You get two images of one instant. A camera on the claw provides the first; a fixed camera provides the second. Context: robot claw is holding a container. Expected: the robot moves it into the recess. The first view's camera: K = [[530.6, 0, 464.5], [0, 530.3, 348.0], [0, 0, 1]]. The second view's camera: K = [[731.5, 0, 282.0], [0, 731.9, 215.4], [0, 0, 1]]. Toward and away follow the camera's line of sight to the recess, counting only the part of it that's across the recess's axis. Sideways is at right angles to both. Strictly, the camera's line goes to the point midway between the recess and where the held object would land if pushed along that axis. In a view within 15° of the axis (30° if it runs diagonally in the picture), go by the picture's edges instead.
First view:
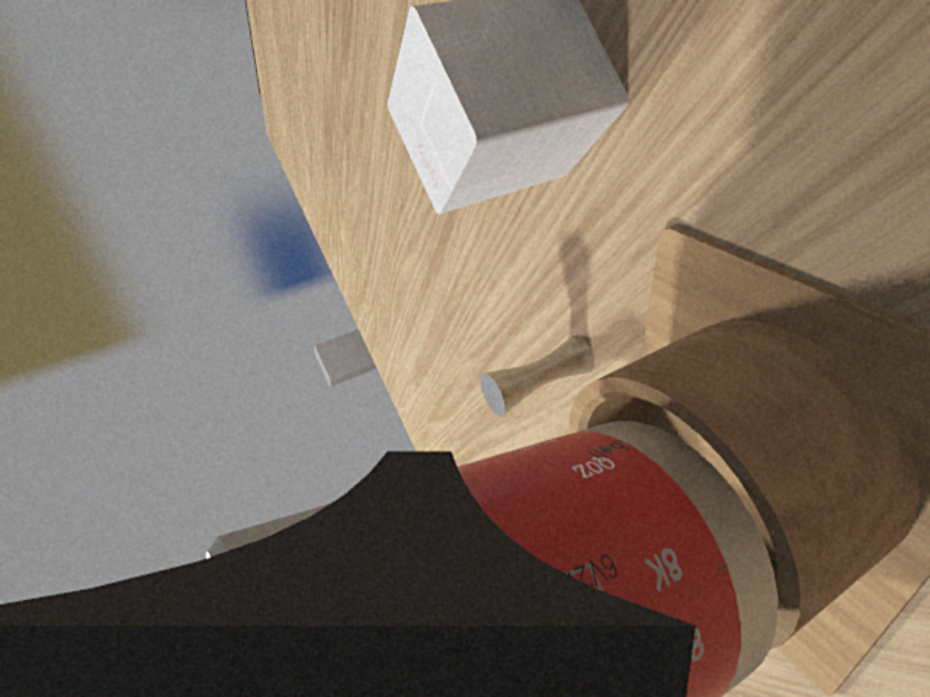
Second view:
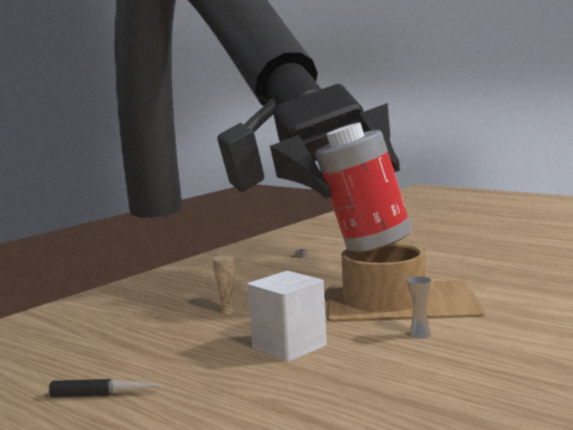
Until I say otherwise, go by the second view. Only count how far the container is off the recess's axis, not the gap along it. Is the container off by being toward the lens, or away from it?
Away from the lens, 8 mm.
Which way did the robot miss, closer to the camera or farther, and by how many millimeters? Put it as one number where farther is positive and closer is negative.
+8 mm
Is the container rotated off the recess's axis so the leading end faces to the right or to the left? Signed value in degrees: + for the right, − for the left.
16
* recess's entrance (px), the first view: (659, 509)
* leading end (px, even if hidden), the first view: (653, 544)
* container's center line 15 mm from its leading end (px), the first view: (611, 564)
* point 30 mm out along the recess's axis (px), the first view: (573, 563)
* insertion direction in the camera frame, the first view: [0.86, -0.36, 0.35]
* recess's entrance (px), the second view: (382, 252)
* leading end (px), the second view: (379, 240)
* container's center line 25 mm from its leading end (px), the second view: (371, 215)
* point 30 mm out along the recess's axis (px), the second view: (381, 221)
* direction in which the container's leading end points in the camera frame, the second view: [0.32, 0.93, 0.17]
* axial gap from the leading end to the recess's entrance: 11 mm
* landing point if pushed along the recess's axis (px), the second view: (380, 250)
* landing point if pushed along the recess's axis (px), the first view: (682, 524)
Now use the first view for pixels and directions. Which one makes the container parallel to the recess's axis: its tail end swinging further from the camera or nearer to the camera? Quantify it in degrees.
15 deg further
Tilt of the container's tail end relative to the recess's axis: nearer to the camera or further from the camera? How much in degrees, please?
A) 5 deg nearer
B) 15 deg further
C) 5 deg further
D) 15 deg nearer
D
